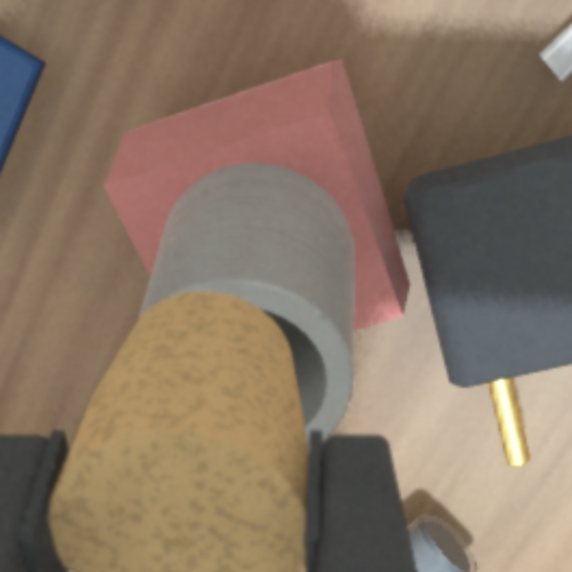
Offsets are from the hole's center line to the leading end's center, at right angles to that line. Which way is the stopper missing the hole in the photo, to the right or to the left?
It's missing it to the left.
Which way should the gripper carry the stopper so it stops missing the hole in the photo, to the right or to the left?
It should carry it to the right.
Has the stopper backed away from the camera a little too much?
No
